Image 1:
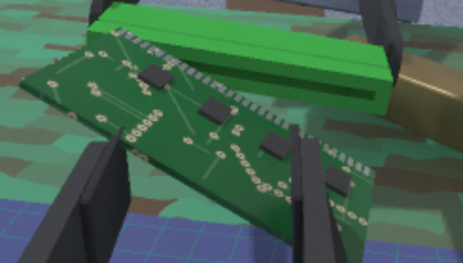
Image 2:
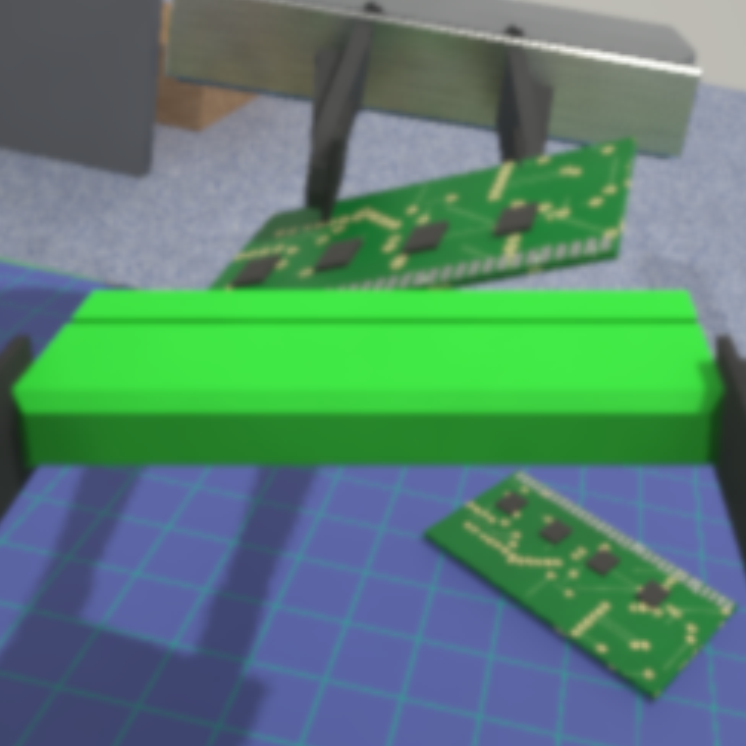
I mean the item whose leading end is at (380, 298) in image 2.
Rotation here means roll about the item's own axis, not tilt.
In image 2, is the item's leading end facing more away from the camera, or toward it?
Toward
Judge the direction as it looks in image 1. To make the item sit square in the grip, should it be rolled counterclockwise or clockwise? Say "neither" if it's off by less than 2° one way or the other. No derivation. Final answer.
Counterclockwise
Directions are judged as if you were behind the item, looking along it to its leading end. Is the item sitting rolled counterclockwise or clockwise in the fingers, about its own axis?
Clockwise
